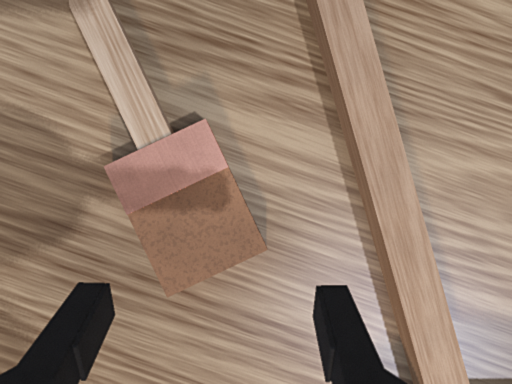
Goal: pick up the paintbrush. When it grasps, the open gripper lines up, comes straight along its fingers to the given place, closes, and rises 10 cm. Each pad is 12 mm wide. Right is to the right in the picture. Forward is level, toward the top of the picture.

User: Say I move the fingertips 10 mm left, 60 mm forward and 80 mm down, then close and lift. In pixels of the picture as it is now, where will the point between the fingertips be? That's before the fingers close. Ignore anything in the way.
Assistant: (207, 135)

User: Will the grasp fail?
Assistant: Yes.

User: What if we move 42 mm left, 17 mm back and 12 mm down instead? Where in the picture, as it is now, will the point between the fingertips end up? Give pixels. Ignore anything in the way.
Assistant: (89, 341)

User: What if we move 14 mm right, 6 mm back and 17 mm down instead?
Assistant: (260, 302)

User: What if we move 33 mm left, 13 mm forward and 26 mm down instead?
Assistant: (128, 242)
